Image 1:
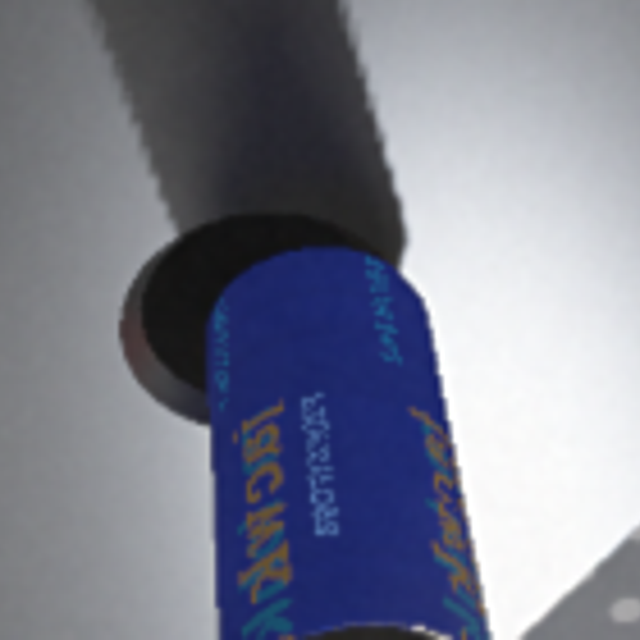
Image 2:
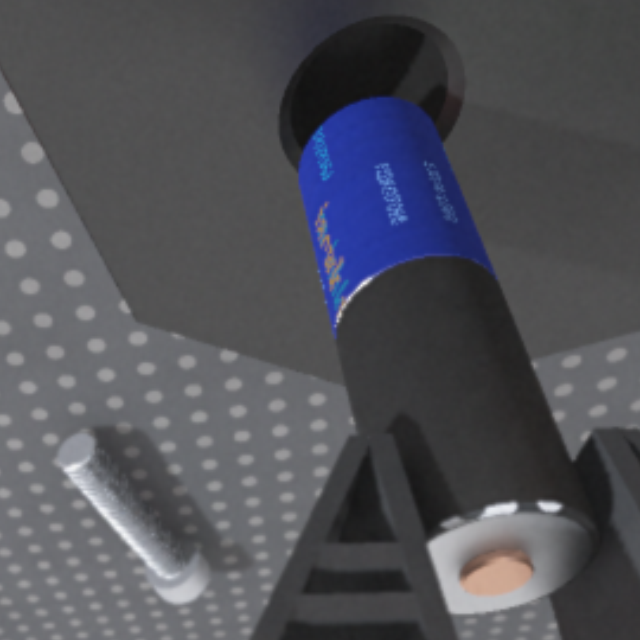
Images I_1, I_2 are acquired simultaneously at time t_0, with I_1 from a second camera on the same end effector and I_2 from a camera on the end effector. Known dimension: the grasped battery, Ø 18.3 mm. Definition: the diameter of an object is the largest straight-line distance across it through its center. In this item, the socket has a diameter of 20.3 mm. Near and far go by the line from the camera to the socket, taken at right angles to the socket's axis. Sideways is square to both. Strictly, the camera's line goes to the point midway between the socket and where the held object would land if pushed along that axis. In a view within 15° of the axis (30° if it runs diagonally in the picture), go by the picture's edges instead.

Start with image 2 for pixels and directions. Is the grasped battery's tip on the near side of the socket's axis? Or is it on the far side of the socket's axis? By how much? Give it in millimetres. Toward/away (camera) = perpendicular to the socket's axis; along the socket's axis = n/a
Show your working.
Image 2: tip at (367, 163), socket at (370, 111)
Image 1: tip at (319, 334), socket at (262, 325)
Let g be the gap along the axis, d the offset away from image 2's camera, and s the offset to the right in image 2
s ≈ -2.0 mm
In image 2 it looks 5.9 mm out along the axis: 0.54 g + 0.84 d + 0.01 s = 5.9
In image 1 it looks 1.1 mm out along the axis: 0.71 g - 0.54 d - 0.44 s = 1.1
Solving: g = 3.8 mm, d = 4.6 mm
So: Far side, 4.6 mm

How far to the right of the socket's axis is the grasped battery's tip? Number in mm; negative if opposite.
-2.0
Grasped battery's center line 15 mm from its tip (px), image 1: (338, 496)
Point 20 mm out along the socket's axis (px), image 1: (286, 541)
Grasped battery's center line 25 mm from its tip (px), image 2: (405, 284)
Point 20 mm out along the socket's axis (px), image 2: (396, 204)
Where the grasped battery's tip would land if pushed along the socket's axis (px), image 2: (362, 146)
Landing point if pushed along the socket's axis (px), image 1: (314, 298)
